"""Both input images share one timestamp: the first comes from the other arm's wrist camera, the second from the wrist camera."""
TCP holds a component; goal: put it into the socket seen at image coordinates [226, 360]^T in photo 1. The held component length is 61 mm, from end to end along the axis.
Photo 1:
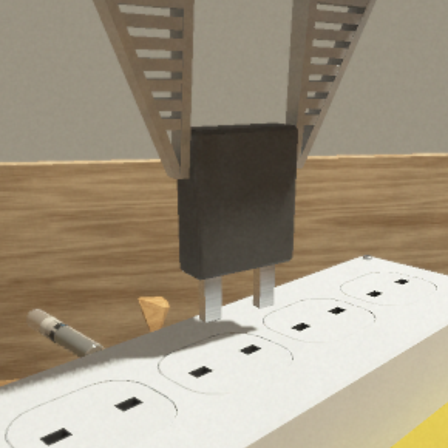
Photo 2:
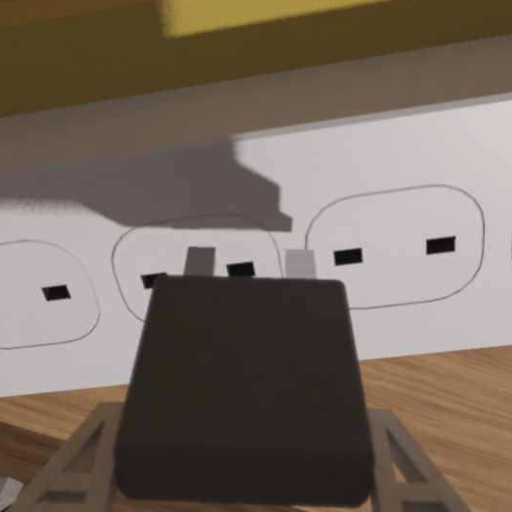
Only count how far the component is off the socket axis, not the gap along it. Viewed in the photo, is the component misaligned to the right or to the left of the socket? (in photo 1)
Right
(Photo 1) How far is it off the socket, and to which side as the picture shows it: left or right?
4 mm to the right
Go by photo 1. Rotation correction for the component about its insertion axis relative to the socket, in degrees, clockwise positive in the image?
-11
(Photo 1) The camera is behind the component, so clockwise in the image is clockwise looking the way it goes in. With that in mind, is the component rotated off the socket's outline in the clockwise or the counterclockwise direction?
It's rotated off in the clockwise direction.
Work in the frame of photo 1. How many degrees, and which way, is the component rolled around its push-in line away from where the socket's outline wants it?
11° clockwise.
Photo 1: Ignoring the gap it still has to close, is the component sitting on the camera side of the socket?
No
